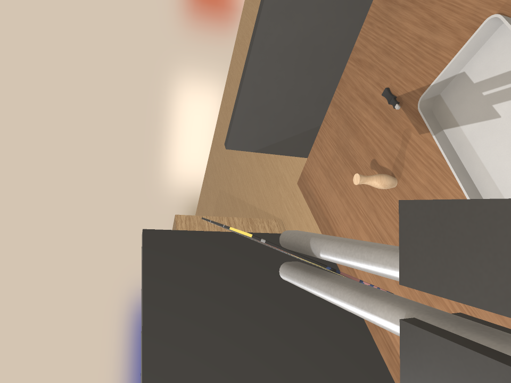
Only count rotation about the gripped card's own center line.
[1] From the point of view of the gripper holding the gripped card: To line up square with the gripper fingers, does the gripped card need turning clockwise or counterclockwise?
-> counterclockwise

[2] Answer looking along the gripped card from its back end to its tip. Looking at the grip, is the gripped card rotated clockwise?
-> yes
